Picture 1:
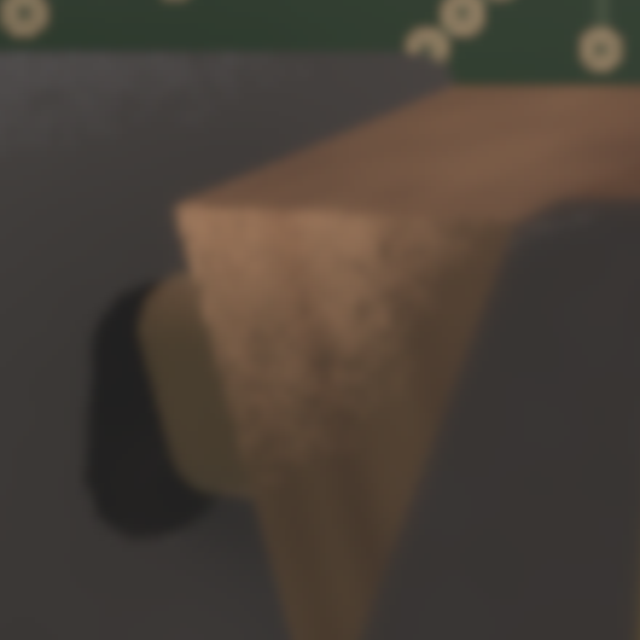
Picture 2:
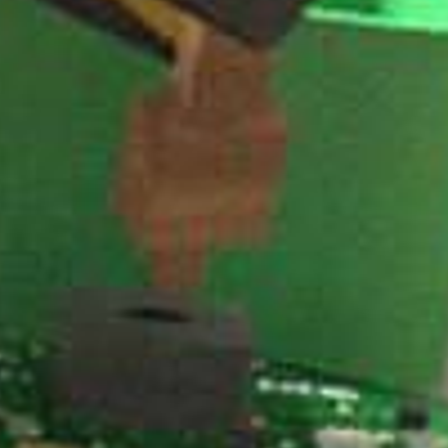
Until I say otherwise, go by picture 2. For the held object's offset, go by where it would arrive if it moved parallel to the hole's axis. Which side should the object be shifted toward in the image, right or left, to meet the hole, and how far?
Left, 1.1 mm
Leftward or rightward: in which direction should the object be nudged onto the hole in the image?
Leftward
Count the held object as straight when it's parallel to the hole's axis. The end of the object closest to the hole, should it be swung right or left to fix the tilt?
It should be swung right.
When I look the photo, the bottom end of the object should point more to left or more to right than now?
right
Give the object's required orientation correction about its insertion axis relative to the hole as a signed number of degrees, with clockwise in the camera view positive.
19.4°
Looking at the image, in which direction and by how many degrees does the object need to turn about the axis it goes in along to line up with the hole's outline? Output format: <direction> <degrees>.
clockwise 19.4
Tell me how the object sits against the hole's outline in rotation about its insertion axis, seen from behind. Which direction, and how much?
Counterclockwise, 19.4 degrees
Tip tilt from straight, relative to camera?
22.4° away from the camera.
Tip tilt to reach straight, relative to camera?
22.4° toward the camera.
